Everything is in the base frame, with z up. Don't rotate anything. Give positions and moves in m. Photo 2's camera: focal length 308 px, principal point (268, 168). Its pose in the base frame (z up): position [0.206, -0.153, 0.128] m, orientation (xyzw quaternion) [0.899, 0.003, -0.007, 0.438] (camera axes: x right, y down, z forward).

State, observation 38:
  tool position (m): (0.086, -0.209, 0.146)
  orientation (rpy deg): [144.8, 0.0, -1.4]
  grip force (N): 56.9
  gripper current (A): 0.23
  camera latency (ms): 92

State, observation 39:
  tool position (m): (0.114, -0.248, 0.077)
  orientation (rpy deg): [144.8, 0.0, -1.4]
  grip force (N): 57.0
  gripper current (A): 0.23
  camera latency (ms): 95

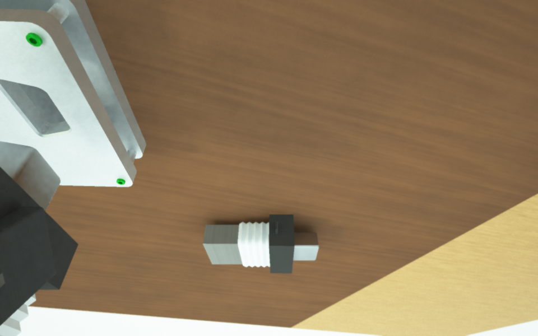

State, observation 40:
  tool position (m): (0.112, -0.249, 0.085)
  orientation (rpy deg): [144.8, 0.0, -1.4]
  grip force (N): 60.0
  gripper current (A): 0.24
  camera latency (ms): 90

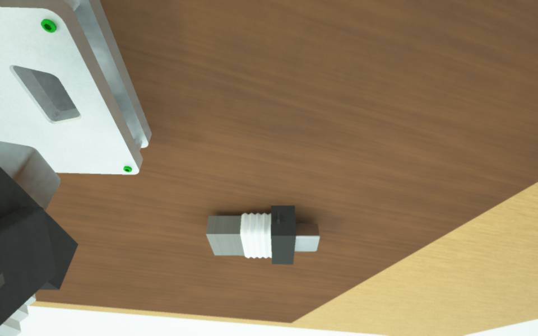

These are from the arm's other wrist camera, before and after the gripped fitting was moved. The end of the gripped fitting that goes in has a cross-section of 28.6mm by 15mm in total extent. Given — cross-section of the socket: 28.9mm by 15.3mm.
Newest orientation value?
[144.8, 0.0, -1.4]
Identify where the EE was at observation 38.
(0.086, -0.209, 0.146)
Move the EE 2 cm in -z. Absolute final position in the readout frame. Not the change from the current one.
(0.112, -0.249, 0.065)
